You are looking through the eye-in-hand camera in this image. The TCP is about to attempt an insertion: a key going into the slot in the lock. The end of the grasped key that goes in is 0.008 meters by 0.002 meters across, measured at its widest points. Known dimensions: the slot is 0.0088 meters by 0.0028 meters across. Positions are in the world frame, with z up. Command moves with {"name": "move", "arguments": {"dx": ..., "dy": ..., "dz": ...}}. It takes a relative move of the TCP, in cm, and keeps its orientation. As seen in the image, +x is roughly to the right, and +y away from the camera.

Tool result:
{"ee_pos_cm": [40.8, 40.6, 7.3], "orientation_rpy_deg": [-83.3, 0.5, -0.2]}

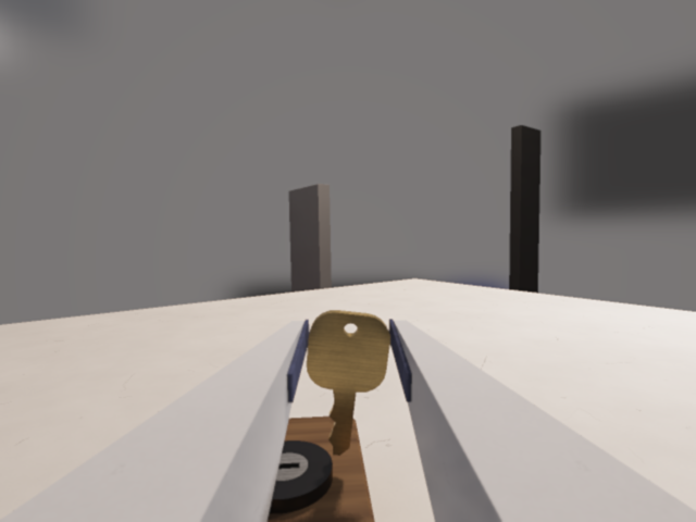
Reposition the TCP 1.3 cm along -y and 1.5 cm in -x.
{"name": "move", "arguments": {"dx": -1.5, "dy": -1.3, "dz": 0.0}}
